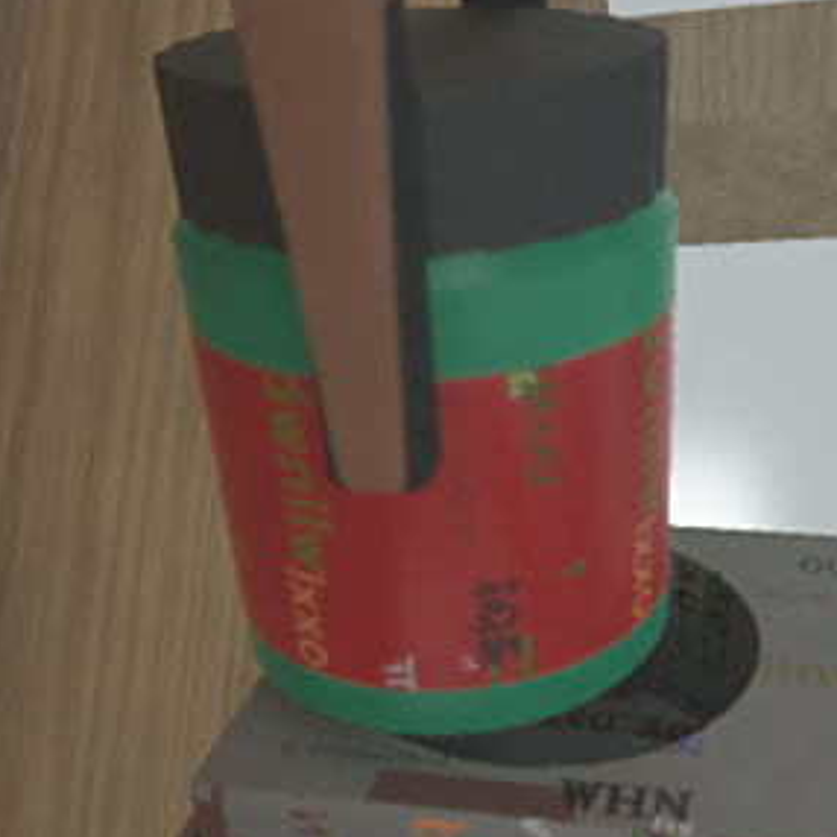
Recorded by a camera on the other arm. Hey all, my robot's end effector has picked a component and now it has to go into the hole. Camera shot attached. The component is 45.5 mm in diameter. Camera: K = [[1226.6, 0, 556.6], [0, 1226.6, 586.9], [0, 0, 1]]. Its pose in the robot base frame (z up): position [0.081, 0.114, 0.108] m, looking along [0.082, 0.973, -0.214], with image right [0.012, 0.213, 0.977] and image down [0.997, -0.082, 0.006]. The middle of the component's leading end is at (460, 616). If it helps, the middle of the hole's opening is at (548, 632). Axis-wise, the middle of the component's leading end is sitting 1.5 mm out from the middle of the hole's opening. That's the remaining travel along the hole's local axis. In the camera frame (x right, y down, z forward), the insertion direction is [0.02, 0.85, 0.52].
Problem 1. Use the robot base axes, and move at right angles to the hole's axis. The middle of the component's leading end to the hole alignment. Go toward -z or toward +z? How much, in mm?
9.7 mm +z
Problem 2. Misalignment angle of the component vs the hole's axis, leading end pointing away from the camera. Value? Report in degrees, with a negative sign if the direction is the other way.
1
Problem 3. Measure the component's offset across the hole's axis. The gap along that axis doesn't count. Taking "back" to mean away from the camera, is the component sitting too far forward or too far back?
too far back
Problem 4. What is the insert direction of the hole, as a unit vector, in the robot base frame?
[0.89, 0.44, -0.09]
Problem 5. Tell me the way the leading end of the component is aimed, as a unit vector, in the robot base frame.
[0.89, 0.46, -0.08]
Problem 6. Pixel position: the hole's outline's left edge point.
(337, 642)
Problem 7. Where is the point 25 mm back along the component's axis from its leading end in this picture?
(443, 408)
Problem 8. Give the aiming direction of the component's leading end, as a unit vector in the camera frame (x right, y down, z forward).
[0.03, 0.84, 0.54]
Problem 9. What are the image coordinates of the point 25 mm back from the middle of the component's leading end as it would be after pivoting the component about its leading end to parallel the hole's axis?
(446, 407)
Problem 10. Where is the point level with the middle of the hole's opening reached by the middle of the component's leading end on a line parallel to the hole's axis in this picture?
(461, 627)
